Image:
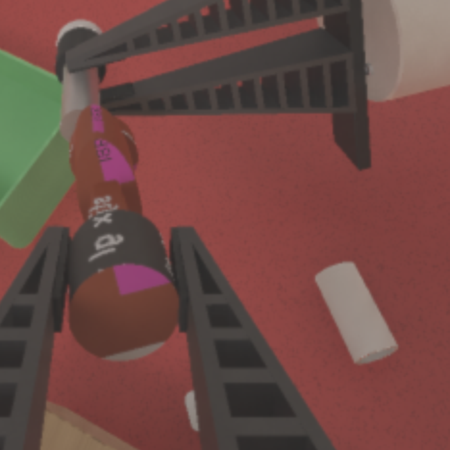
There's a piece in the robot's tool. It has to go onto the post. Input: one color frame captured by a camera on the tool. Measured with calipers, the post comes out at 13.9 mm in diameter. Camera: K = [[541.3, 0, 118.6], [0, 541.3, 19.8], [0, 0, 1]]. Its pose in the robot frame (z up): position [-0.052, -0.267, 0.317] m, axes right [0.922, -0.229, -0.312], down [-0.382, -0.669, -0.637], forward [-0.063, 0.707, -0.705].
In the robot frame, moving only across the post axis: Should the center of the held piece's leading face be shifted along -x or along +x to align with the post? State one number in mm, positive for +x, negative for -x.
-4.3

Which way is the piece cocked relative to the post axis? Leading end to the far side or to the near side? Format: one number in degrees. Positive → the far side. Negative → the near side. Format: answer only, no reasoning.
8.1

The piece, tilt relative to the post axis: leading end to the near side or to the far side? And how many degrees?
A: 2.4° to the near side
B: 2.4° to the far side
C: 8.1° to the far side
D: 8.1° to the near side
C

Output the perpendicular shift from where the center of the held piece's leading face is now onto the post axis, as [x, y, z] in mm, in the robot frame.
[-4.3, 3.4, 7.4]

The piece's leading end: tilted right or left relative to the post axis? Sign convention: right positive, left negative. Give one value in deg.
-1.6

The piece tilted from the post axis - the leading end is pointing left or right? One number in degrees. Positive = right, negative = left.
-1.6

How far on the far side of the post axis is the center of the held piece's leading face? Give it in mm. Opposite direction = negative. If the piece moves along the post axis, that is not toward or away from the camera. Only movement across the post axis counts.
5.9

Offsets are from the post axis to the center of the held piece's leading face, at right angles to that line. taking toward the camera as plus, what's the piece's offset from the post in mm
-5.9 mm

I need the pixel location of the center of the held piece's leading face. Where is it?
(102, 145)

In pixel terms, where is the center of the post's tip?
(80, 127)

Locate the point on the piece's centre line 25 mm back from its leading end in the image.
(107, 183)

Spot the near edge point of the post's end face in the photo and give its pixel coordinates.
(80, 109)

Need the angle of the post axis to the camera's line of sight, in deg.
32.4

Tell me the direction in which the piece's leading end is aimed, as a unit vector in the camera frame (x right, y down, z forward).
[-0.09, -0.23, 0.97]

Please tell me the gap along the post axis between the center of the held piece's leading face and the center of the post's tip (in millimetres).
2.1

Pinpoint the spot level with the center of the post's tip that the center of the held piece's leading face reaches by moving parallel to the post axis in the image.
(102, 141)
